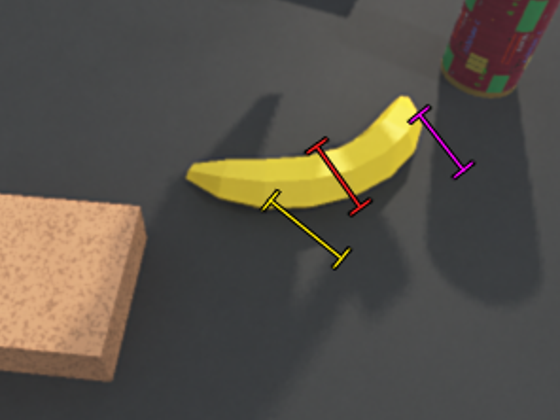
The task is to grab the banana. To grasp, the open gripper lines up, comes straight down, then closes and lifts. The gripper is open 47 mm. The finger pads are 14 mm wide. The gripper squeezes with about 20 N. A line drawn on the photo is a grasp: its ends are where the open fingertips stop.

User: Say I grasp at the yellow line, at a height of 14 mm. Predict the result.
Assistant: A finger hits the banana on the way in.
